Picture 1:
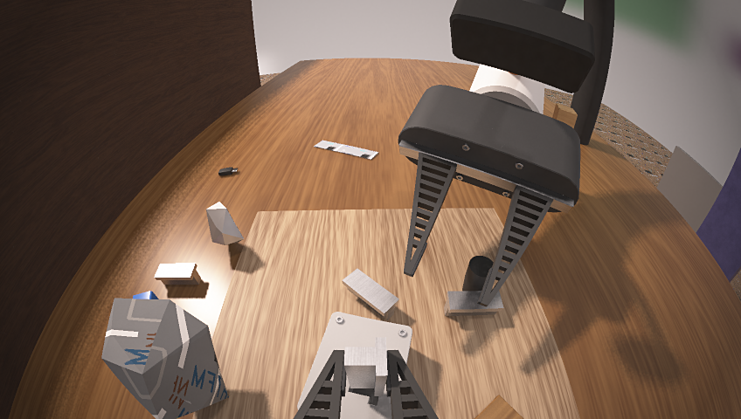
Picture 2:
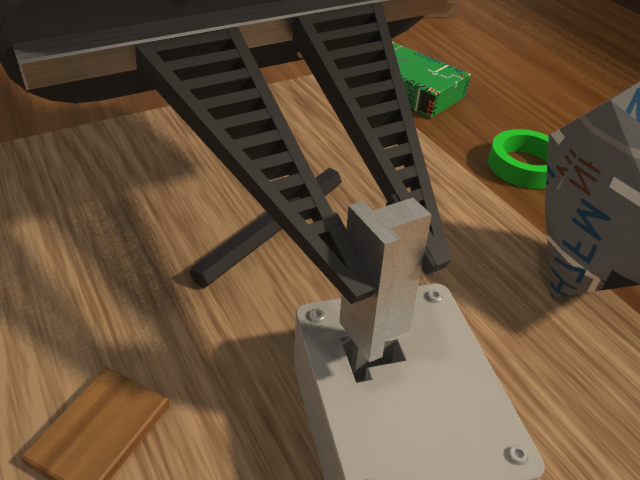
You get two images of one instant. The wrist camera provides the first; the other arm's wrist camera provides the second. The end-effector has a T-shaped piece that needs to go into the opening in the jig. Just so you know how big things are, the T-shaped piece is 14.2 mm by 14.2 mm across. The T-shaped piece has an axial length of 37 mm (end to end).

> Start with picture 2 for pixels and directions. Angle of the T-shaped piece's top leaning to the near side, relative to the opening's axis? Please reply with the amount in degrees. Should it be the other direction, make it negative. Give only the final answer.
-2
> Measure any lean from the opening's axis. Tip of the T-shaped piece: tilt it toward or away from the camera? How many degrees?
Away, 2°
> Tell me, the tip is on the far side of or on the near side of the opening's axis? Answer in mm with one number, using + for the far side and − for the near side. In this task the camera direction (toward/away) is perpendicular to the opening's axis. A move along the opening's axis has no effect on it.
-1.0
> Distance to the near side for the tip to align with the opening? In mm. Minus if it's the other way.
-1.0
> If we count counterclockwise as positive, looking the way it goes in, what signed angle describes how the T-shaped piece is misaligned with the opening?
14°
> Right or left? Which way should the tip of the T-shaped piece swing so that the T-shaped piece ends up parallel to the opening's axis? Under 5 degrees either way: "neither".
neither
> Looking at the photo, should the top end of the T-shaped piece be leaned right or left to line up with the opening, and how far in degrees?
Right, 2°
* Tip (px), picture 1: [366, 381]
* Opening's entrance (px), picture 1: [365, 388]
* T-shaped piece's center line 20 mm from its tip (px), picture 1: [366, 369]
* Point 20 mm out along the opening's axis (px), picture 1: [364, 376]
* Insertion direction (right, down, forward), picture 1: [0.01, 0.76, 0.65]
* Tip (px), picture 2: [378, 331]
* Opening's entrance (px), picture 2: [374, 353]
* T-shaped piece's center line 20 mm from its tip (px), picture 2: [386, 272]
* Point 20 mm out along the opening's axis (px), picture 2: [383, 302]
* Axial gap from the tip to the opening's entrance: 10.2 mm
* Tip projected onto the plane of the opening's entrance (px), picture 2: [373, 356]
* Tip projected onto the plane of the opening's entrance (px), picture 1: [366, 387]
